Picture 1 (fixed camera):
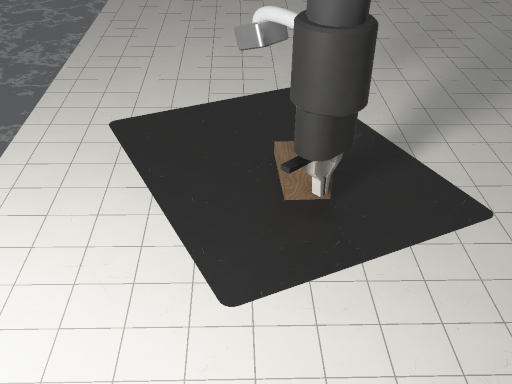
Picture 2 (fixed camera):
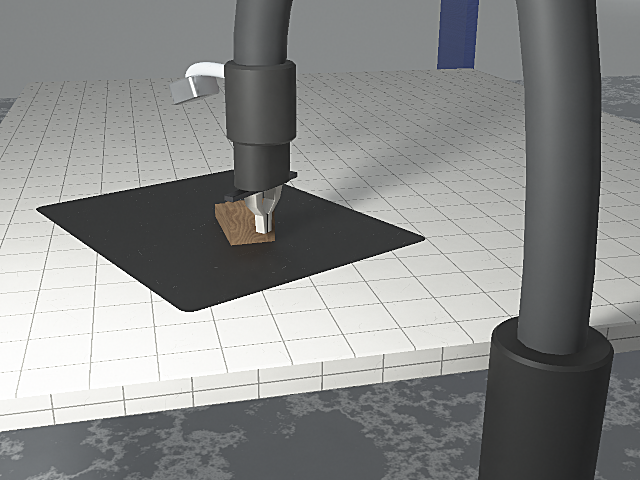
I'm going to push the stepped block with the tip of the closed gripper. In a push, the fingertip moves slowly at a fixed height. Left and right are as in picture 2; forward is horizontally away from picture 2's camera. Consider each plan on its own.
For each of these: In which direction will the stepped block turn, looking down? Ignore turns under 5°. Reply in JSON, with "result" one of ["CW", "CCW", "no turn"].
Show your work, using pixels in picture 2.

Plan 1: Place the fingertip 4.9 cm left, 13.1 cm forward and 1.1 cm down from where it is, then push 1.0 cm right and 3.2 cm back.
Center of mass: (245, 219)
Path: (231, 203) to (236, 211)
The line of the push goes through the center of mass.
That leaves almost no lever to turn it.
Answer: {"result": "no turn"}

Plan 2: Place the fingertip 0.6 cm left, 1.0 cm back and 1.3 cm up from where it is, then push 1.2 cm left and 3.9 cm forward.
Center of mass: (245, 219)
Path: (257, 222) to (249, 210)
Looking along the push, its line passes 0.1 cm right of the center of mass.
That leaves almost no lever to turn it.
Answer: {"result": "no turn"}

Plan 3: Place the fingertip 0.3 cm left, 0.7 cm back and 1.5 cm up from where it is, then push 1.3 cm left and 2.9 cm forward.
Center of mass: (245, 219)
Path: (260, 219) to (250, 211)
Looking along the push, its line passes 0.4 cm left of the center of mass.
That leaves almost no lever to turn it.
Answer: {"result": "no turn"}

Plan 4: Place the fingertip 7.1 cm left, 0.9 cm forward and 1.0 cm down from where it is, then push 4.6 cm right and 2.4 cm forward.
Center of mass: (245, 219)
Path: (198, 236) to (244, 229)
Looking along the push, its line passes 1.3 cm right of the center of mass.
Pushing on the right turns it counterclockwise.
Answer: {"result": "CCW"}

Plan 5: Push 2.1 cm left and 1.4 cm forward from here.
Center of mass: (245, 219)
Path: (263, 231) to (244, 226)
Looking along the push, its line passes 2.7 cm left of the center of mass.
Pushing on the left turns it clockwise.
Answer: {"result": "CW"}

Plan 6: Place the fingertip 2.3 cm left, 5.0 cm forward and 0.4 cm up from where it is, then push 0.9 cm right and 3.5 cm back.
Center of mass: (245, 219)
Path: (246, 212) to (251, 222)
Looking along the push, its line passes 0.1 cm left of the center of mass.
That leaves almost no lever to turn it.
Answer: {"result": "no turn"}
